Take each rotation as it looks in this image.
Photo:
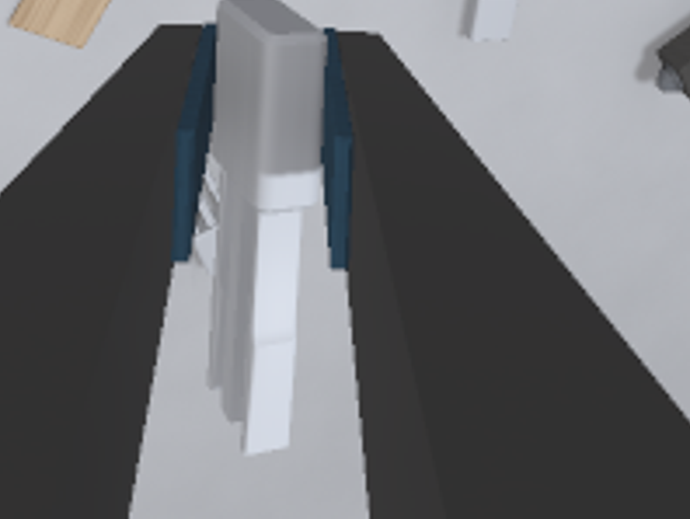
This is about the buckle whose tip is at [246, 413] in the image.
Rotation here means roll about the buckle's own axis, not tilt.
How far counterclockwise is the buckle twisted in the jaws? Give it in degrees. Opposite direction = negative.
+22.3
